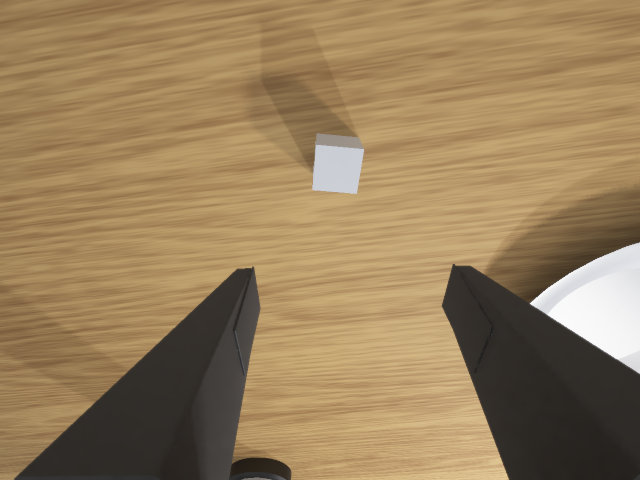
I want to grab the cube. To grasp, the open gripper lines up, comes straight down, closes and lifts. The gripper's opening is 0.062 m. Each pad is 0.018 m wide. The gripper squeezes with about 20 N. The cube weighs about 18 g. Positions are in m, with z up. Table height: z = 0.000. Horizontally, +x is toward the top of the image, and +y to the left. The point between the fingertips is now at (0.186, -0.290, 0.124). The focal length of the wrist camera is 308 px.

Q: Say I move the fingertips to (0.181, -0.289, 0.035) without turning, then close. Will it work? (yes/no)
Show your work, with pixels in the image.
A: Open fingertips: (283, 195) and (390, 193)
Their height above the table: 0.035 m
Way in: clear.
Between the pads: nothing. They close 0.008 m short of it.
Answer: no

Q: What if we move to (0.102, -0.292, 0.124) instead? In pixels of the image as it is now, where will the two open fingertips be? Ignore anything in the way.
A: (281, 425) and (412, 423)

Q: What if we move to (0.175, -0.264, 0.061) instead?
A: (230, 225) and (349, 223)

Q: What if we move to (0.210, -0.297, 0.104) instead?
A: (280, 195) and (461, 193)

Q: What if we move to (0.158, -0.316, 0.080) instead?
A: (330, 273) and (455, 271)

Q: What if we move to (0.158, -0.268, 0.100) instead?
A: (224, 301) and (365, 299)

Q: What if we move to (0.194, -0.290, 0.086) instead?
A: (270, 213) and (418, 211)

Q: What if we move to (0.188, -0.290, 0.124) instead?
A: (257, 284) and (447, 282)

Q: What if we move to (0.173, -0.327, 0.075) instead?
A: (355, 242) and (483, 240)
